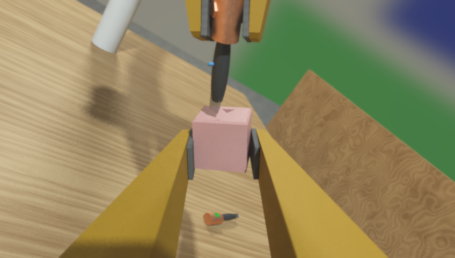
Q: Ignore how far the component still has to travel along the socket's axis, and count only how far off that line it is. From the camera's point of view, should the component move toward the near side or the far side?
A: Toward the far side.
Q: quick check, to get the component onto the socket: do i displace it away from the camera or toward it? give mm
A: away from the camera, 10 mm
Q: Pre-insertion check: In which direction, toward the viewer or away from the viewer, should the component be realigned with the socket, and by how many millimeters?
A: Away from the viewer, 10 mm
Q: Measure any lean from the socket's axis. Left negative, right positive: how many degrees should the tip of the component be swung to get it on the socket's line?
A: 6.5°
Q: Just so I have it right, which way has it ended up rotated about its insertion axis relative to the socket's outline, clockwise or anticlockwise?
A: Anticlockwise
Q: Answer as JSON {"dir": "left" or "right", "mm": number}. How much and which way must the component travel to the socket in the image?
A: {"dir": "right", "mm": 6}
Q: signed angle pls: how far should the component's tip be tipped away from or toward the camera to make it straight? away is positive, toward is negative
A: -12.6°
